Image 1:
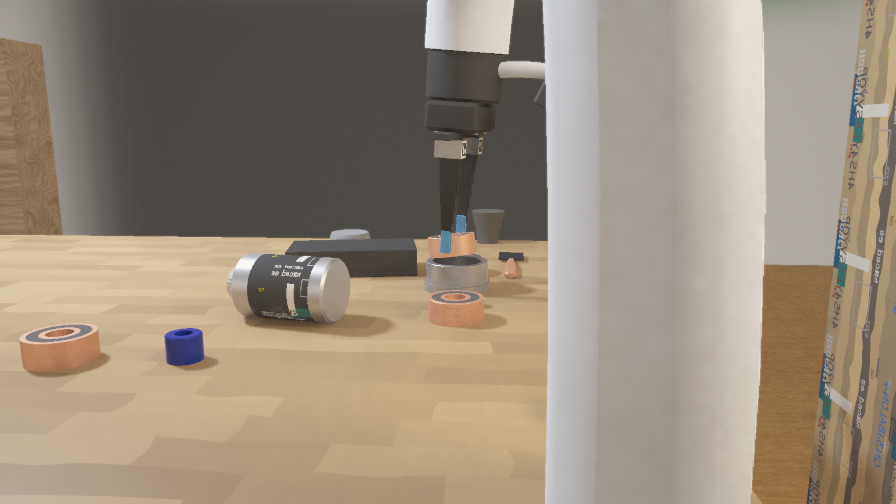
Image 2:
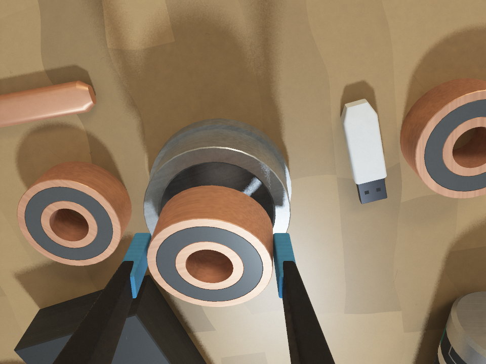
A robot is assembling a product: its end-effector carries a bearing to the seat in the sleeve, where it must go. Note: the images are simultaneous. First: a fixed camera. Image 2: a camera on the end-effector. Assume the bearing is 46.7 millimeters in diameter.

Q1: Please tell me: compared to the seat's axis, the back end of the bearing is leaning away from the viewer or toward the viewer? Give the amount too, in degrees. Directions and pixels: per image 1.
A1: away, 5°

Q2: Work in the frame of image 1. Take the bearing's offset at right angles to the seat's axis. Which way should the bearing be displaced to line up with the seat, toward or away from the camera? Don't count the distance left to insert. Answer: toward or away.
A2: toward

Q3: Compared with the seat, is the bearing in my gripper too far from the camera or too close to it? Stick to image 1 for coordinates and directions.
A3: It's too far from the camera.

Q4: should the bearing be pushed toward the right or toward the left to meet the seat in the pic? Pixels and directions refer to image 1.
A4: toward the right

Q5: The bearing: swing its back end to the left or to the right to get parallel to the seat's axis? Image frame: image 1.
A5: right

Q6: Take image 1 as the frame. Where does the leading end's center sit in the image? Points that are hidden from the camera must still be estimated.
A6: (453, 254)

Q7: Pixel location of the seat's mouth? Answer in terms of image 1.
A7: (457, 260)

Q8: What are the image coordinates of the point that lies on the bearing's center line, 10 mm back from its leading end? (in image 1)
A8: (451, 244)

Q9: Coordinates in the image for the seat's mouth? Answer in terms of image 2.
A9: (216, 215)

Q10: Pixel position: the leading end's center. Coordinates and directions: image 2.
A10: (215, 232)

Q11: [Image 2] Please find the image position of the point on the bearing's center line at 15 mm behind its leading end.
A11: (210, 258)

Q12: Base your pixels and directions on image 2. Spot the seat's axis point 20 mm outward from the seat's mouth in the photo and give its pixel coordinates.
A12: (212, 243)

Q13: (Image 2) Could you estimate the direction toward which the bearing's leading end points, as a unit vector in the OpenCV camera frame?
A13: [0.07, -0.58, 0.81]

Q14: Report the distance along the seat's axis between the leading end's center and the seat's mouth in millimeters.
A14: 6.0 mm

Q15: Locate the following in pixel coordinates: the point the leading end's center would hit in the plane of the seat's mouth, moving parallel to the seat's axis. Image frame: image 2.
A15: (216, 223)

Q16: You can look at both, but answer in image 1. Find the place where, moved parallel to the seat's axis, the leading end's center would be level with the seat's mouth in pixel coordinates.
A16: (453, 260)
